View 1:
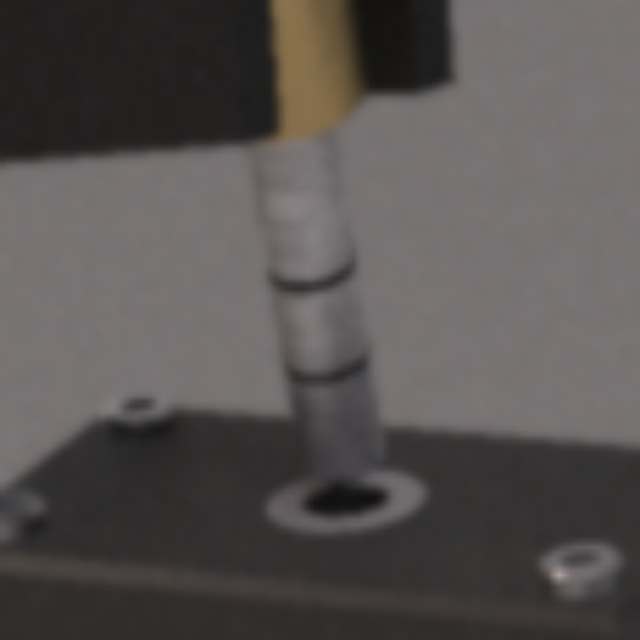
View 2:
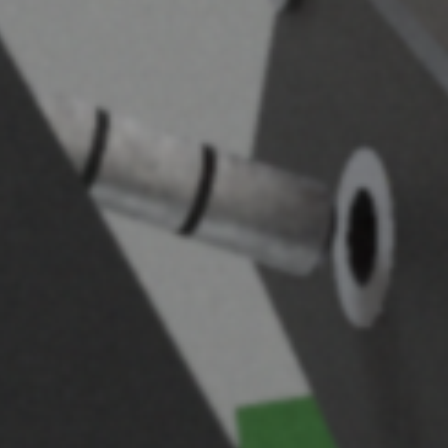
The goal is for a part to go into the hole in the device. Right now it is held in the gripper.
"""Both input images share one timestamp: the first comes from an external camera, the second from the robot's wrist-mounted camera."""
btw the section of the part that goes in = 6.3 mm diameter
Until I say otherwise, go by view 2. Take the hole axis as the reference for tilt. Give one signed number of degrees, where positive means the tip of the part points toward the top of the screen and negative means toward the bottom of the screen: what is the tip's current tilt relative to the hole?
-12
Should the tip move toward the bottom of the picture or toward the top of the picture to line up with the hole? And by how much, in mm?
0 mm
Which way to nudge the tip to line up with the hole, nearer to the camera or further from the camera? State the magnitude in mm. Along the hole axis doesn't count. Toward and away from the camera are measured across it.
0 mm
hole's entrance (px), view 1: (345, 501)
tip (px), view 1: (344, 467)
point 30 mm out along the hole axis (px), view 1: (305, 94)
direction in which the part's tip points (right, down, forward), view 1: [0.16, 0.69, 0.71]
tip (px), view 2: (324, 234)
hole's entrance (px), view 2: (362, 236)
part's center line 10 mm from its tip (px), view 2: (184, 186)
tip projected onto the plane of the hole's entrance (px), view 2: (362, 238)
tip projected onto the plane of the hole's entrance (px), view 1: (347, 500)
